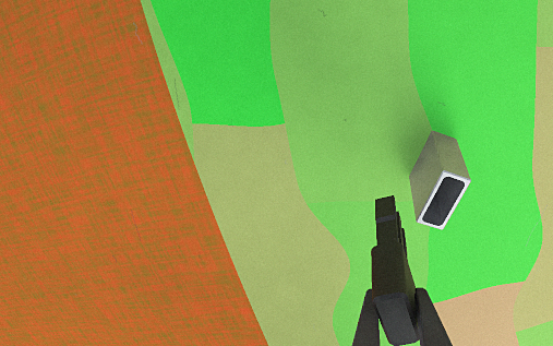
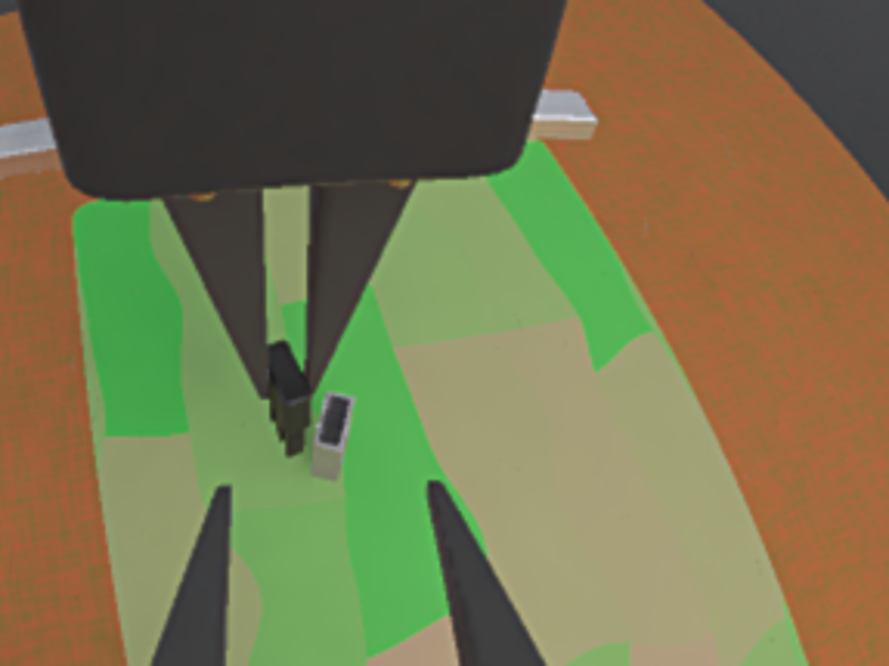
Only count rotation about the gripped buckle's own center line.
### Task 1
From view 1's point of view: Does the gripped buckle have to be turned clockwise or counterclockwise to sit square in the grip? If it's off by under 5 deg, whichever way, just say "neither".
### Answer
Clockwise
